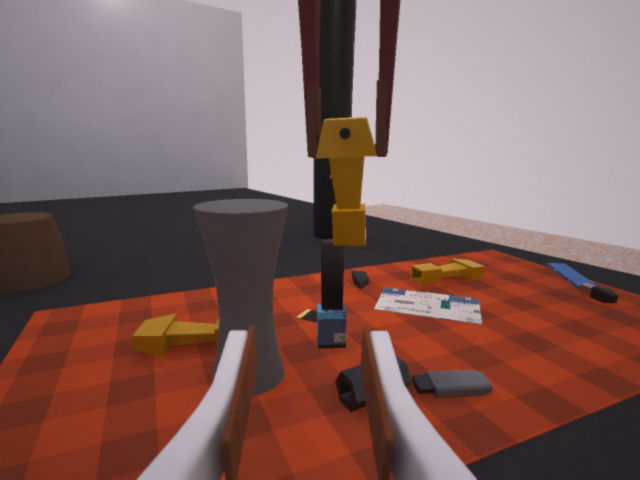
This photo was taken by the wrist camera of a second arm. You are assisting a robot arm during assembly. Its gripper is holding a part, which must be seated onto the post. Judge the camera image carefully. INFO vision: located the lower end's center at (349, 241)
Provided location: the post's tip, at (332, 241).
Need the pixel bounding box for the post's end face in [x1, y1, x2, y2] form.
[321, 239, 344, 243]
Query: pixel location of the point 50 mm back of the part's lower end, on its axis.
(347, 163)
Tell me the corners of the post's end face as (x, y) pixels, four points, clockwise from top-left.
(321, 239), (342, 239), (344, 242), (322, 243)
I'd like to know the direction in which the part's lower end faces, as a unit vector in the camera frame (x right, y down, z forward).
[0.06, 0.93, 0.36]
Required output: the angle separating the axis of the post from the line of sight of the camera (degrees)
76 degrees
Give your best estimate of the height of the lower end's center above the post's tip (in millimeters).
1.6 mm
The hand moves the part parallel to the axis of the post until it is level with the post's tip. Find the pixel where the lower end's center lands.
(349, 243)
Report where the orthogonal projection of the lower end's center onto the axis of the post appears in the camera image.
(332, 238)
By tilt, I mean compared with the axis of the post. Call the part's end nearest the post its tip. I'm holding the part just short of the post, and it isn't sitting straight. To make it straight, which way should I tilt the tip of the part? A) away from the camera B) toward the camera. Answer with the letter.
B
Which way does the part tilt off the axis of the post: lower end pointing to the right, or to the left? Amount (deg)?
right, 3 degrees
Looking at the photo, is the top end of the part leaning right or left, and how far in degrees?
Left, 3°
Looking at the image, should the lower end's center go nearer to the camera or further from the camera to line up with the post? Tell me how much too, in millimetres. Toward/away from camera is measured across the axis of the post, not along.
Can't tell exactly from this view: somewhere between 2.0 mm further and 14.0 mm further. A closer look or another angle would help.
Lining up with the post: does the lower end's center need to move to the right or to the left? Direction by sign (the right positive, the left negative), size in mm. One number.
-11.3
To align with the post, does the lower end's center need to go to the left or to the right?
left
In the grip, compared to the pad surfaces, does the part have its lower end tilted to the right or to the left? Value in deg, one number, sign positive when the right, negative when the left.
0
